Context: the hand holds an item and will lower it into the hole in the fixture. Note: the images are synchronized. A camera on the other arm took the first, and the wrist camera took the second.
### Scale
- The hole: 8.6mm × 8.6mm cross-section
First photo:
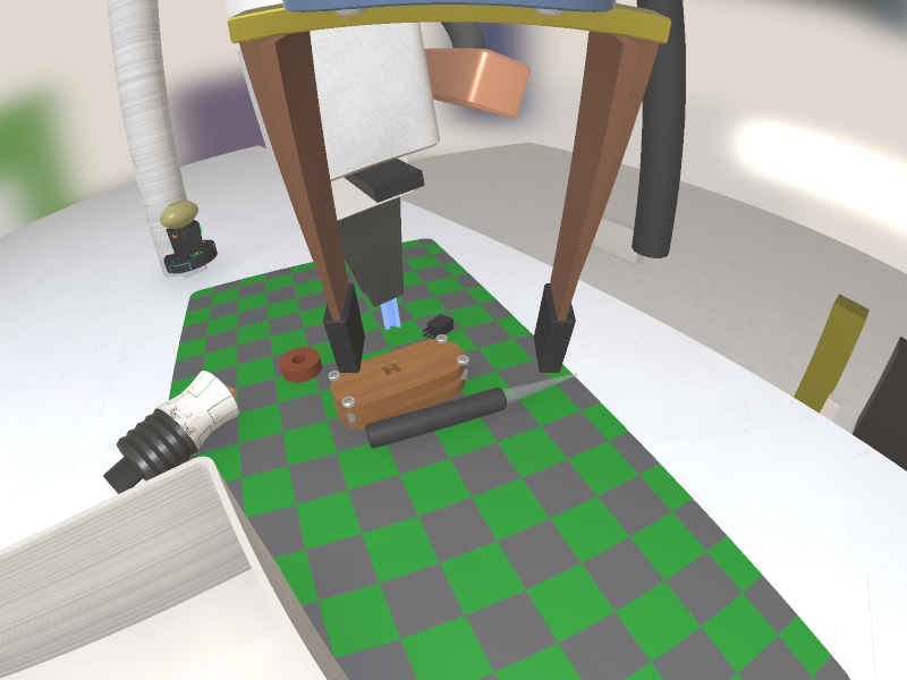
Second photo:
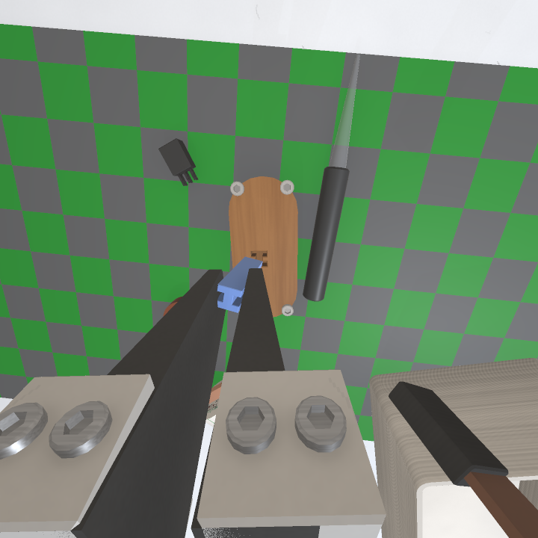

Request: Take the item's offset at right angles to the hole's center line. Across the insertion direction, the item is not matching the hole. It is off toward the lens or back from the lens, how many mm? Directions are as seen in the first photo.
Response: Back from the lens, 2 mm.
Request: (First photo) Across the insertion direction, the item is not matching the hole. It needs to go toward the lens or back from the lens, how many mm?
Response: Toward the lens, 2 mm.
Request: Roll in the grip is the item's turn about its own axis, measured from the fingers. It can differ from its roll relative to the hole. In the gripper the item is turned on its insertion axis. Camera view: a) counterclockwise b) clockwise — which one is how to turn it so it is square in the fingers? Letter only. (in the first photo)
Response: a
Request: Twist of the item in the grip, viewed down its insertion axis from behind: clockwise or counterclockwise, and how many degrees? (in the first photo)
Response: Clockwise 14.0°
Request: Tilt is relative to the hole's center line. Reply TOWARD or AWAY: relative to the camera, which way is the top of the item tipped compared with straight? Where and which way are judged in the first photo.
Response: AWAY
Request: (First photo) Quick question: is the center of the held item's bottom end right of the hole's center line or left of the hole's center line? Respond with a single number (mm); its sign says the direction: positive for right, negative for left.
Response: +4
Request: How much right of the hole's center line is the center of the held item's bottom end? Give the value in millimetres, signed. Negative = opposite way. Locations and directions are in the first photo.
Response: +4
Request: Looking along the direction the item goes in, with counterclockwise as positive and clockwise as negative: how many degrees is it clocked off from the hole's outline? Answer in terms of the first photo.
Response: -13.9°
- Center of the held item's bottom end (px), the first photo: [392, 325]
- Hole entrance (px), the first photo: [391, 368]
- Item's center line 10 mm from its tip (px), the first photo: [389, 307]
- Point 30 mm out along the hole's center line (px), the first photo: [384, 322]
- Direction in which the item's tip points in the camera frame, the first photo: [0.10, 0.88, 0.47]
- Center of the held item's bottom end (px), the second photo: [252, 267]
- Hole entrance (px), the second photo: [258, 258]
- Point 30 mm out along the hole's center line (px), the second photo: [252, 278]
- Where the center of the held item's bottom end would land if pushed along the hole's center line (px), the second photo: [257, 252]
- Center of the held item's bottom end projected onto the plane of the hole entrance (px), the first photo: [397, 365]
